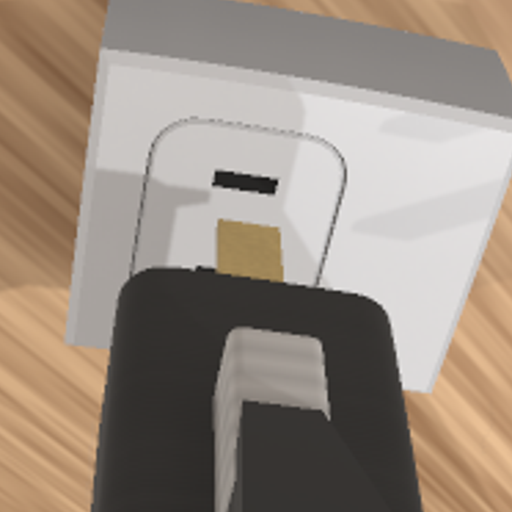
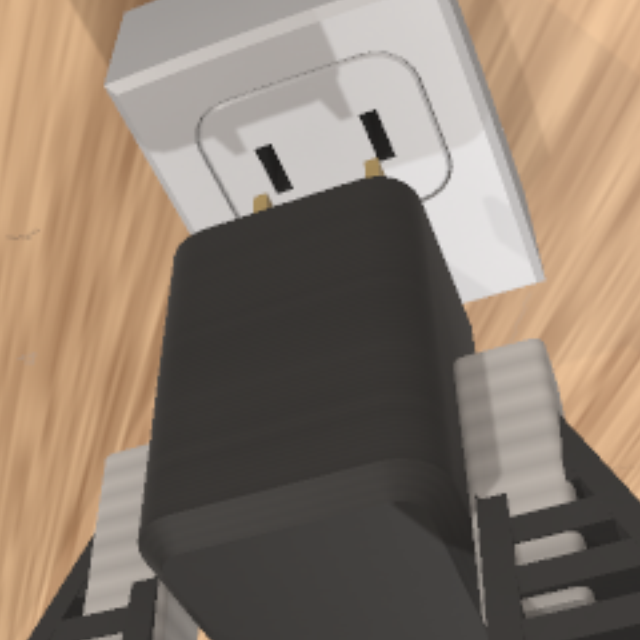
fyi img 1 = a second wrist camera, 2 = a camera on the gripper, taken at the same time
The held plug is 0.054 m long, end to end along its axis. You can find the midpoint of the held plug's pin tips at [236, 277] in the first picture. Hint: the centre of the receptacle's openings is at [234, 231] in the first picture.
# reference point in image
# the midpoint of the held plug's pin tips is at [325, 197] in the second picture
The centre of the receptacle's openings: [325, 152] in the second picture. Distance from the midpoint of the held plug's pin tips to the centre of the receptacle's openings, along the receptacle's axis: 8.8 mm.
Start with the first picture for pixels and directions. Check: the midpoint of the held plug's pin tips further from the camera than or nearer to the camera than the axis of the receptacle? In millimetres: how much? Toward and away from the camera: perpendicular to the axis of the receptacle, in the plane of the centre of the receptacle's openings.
Further, 0.1 mm
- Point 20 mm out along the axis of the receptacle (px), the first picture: [238, 342]
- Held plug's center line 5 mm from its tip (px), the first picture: [237, 305]
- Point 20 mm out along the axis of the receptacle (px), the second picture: [327, 260]
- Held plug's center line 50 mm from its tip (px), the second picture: [332, 570]
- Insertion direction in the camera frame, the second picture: [0.01, -0.74, 0.67]
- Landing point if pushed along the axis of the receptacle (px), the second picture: [324, 153]
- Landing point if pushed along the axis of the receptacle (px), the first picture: [235, 232]
